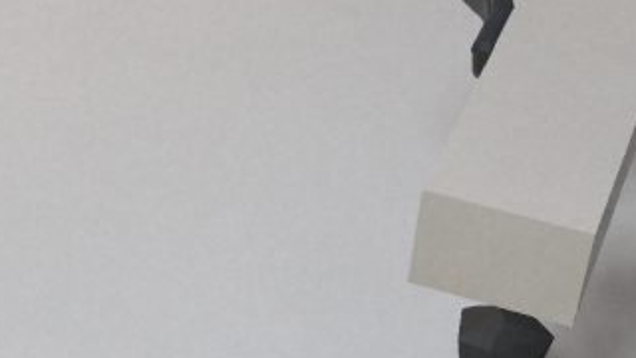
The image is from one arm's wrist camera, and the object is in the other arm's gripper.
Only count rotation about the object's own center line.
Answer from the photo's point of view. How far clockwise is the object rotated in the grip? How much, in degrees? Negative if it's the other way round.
11
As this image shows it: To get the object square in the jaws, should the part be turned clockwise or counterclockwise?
Counterclockwise
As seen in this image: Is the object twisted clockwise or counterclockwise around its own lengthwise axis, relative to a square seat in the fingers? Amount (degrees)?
11° clockwise
